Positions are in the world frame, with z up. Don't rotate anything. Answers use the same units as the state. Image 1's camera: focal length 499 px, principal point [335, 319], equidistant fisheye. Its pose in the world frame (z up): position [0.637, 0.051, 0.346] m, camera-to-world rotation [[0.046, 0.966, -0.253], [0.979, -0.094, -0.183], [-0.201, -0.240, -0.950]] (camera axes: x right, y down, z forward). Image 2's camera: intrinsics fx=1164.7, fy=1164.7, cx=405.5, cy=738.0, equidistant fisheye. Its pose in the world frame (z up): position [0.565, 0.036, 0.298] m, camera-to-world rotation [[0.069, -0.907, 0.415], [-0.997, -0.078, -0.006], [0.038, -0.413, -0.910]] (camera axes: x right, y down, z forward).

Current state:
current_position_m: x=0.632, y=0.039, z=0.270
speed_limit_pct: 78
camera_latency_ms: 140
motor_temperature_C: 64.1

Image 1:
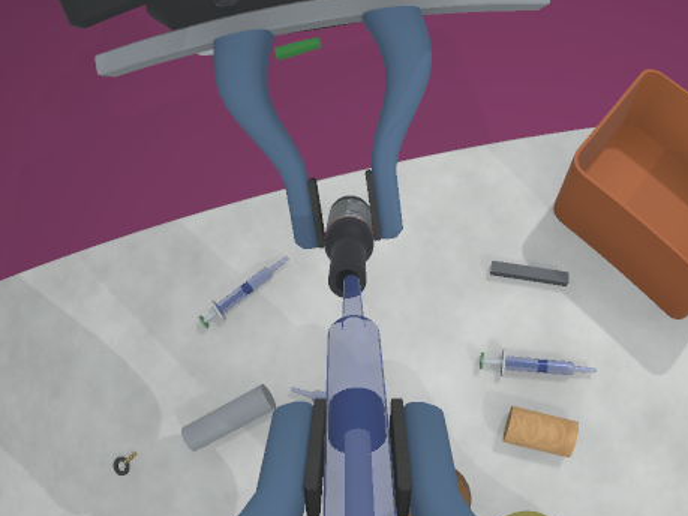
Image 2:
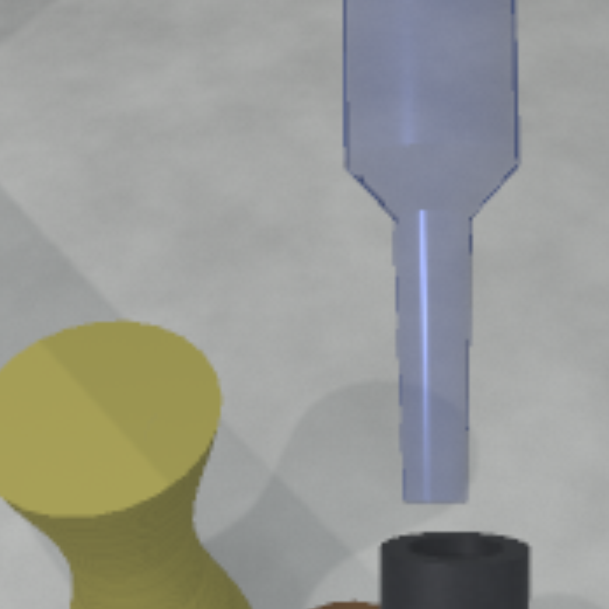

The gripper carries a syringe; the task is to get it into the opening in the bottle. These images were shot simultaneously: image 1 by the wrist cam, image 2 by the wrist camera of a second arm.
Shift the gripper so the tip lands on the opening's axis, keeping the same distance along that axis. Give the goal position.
x=0.633, y=0.038, z=0.269
